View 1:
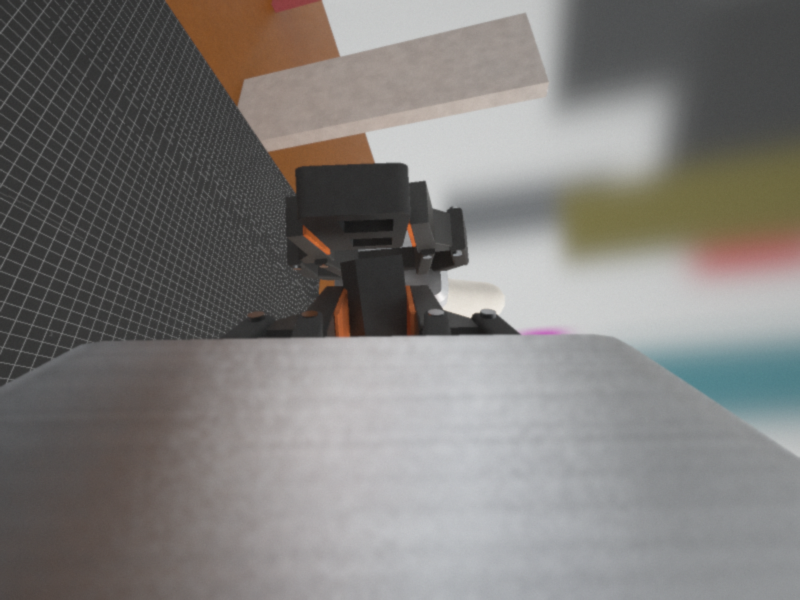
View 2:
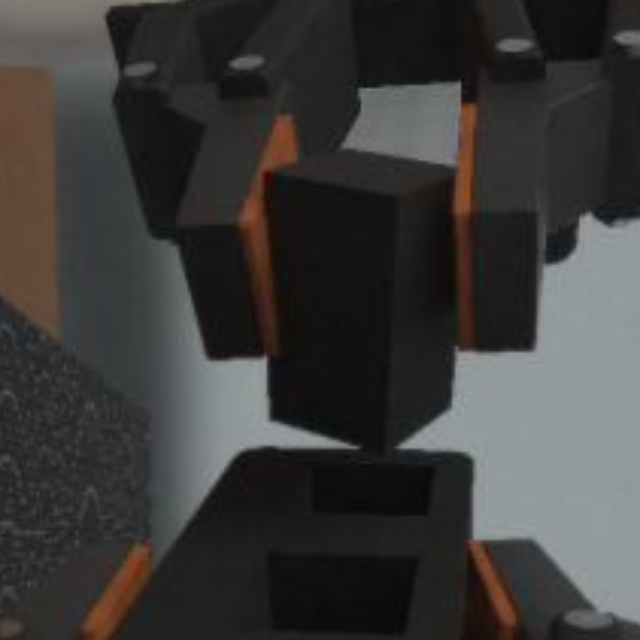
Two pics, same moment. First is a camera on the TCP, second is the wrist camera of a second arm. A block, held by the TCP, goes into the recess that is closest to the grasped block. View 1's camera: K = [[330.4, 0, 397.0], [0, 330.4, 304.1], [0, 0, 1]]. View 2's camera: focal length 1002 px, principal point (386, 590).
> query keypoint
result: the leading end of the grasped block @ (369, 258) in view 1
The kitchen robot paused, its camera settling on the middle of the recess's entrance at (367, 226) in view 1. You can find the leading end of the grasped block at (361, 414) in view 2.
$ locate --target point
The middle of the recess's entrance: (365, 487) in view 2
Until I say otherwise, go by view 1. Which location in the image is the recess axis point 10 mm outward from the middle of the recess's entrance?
(368, 254)
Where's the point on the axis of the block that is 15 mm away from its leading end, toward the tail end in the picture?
(375, 298)
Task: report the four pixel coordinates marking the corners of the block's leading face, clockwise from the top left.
(339, 262), (354, 259), (401, 254), (382, 258)
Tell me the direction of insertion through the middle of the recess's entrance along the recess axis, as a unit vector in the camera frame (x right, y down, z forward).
[-0.05, -1.00, -0.01]
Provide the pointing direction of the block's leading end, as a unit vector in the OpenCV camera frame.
[-0.12, -0.99, -0.12]
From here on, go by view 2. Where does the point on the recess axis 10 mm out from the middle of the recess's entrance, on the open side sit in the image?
(363, 419)
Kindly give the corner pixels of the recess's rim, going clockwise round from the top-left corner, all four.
(310, 462), (436, 465), (427, 516), (285, 512)
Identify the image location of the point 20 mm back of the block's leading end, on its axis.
(367, 263)
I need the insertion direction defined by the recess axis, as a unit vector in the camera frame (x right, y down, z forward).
[0.02, 0.89, 0.46]
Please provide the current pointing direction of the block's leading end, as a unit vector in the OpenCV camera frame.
[-0.05, 0.83, 0.56]
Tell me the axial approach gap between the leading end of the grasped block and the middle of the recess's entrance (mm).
11.4
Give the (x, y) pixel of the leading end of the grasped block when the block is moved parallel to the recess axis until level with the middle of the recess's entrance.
(364, 493)
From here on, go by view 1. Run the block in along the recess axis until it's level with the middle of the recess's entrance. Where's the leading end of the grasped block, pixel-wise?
(368, 227)
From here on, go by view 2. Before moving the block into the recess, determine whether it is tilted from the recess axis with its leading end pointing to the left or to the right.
left
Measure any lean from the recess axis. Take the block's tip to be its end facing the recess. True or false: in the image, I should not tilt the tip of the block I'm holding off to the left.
True
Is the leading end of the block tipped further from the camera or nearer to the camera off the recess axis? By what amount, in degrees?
7° further
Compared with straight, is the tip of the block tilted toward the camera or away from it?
The tip is tilted 7° away from the camera.
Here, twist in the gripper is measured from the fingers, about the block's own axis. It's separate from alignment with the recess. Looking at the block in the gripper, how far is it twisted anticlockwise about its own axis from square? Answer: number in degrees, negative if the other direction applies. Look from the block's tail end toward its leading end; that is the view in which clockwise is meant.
-25
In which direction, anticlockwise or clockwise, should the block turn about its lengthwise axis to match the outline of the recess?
anticlockwise
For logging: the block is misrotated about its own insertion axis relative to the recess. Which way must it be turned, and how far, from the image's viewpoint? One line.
counterclockwise 24 degrees
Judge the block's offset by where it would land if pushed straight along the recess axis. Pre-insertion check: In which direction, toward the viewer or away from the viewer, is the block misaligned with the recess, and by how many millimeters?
Toward the viewer, 2.2 mm
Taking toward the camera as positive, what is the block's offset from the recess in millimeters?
2.2 mm
